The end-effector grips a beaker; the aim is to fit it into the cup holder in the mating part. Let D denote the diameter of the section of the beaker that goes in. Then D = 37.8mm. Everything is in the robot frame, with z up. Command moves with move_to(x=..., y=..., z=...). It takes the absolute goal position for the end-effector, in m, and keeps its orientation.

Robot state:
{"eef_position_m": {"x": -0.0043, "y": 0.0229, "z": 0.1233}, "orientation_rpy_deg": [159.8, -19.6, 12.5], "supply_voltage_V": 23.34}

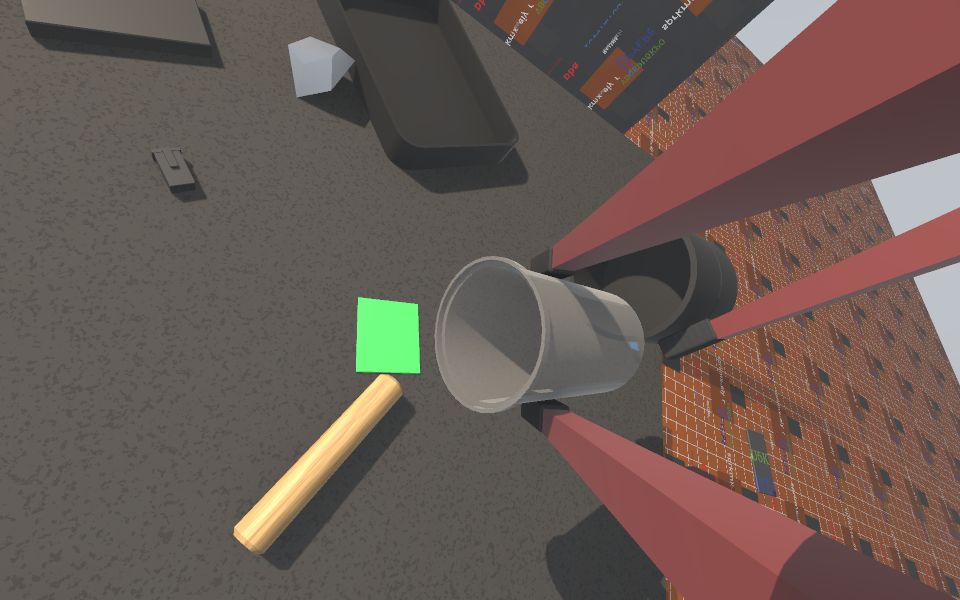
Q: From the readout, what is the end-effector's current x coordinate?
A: -0.0043 m
